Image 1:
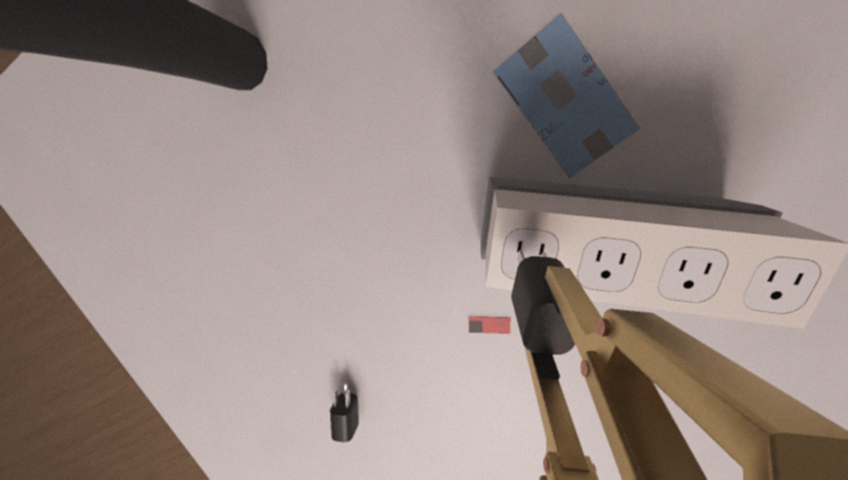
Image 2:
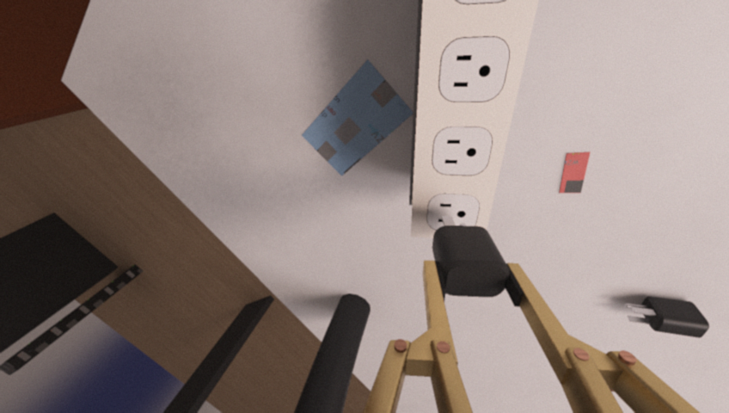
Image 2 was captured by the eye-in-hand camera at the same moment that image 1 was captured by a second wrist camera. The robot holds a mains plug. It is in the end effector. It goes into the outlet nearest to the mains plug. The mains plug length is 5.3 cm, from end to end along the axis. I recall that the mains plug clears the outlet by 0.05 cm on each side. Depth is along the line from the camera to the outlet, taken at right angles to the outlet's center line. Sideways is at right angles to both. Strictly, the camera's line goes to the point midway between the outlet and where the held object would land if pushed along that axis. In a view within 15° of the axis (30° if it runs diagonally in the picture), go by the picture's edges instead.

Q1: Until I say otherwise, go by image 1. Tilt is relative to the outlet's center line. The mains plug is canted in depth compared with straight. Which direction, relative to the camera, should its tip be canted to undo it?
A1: Away from the camera
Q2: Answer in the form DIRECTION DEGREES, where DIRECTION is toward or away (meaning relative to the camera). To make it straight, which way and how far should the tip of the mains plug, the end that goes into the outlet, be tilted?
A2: away 8
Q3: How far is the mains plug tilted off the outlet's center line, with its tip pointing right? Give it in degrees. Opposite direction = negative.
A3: -3
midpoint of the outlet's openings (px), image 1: (529, 255)
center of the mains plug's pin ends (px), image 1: (529, 263)
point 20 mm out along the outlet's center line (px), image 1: (533, 270)
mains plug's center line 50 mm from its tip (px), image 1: (553, 324)
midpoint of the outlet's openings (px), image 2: (452, 213)
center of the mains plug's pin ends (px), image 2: (453, 225)
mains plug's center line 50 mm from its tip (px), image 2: (473, 277)
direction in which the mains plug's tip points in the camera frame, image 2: [0.07, -0.45, 0.89]
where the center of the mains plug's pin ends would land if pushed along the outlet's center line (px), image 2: (452, 215)
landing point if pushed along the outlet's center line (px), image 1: (526, 255)
